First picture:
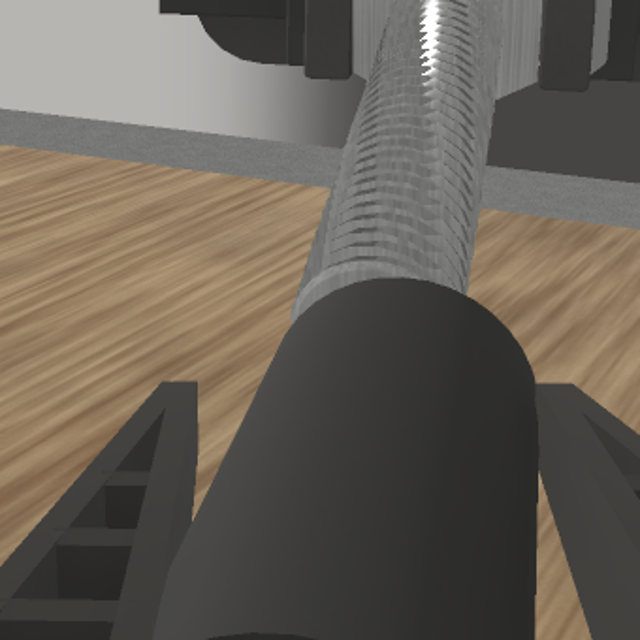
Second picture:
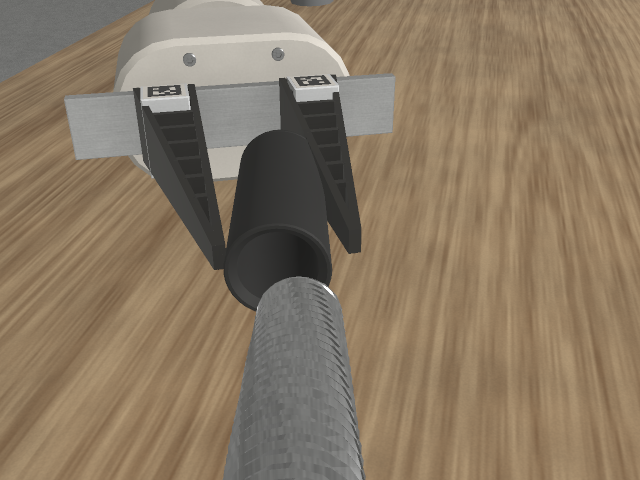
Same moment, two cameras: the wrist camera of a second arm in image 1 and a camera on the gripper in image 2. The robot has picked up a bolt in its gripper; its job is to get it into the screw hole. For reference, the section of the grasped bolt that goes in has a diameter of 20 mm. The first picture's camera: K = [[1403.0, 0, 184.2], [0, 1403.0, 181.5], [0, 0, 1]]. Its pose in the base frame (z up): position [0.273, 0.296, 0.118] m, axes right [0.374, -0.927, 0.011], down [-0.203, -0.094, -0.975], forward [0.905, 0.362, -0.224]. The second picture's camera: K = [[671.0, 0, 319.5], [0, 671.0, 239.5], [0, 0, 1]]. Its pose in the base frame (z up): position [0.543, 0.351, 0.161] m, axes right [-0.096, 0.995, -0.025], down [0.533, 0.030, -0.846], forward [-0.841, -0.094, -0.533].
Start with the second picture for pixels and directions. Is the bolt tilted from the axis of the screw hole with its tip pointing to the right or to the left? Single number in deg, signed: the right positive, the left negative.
1.4

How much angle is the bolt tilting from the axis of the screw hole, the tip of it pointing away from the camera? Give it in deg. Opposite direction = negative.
14.2

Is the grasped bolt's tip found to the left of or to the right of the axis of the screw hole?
right

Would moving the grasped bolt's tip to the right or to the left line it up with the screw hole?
left
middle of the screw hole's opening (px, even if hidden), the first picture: (401, 403)
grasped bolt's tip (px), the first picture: (372, 336)
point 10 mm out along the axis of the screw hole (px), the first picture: (410, 365)
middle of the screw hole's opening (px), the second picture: (277, 272)
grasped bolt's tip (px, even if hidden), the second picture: (299, 315)
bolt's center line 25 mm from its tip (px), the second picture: (297, 364)
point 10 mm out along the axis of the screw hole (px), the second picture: (277, 294)
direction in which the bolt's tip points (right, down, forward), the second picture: [-0.02, -0.26, 0.96]
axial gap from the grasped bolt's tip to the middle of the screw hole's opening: 18 mm
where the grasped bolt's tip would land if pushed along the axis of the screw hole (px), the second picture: (298, 272)
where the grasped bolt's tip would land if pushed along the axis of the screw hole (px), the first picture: (351, 401)
